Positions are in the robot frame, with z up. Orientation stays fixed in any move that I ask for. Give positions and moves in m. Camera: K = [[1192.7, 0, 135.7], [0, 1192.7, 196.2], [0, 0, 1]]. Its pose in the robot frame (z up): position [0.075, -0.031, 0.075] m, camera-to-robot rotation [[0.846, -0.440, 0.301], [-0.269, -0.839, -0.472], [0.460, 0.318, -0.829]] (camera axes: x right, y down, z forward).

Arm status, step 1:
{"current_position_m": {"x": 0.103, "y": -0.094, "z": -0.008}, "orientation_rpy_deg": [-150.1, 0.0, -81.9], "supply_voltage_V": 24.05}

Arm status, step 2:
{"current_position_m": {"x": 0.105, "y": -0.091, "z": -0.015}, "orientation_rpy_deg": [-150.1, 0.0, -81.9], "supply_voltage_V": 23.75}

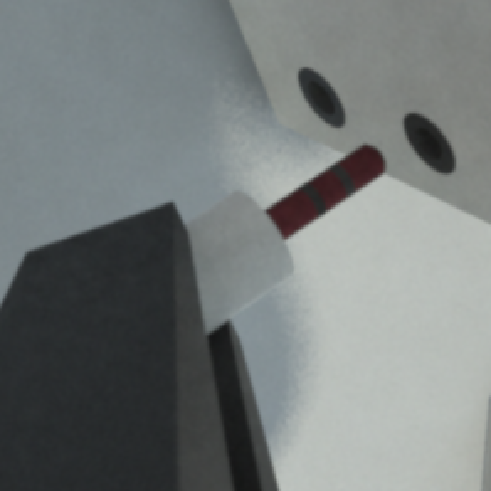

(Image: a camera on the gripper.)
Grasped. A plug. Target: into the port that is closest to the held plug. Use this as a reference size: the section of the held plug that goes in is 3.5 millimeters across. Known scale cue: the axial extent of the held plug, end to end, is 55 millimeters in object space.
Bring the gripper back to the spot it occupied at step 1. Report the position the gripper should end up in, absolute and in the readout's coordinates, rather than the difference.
{"x": 0.103, "y": -0.094, "z": -0.008}

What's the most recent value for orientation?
[-150.1, 0.0, -81.9]
